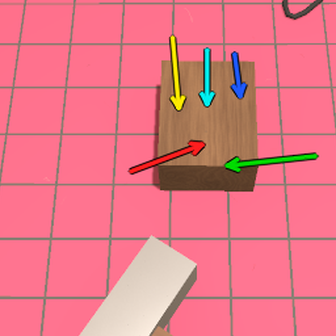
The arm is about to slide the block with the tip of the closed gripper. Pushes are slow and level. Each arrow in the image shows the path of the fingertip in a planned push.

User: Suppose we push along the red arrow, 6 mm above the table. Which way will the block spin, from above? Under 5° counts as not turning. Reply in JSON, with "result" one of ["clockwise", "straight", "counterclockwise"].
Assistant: {"result": "counterclockwise"}
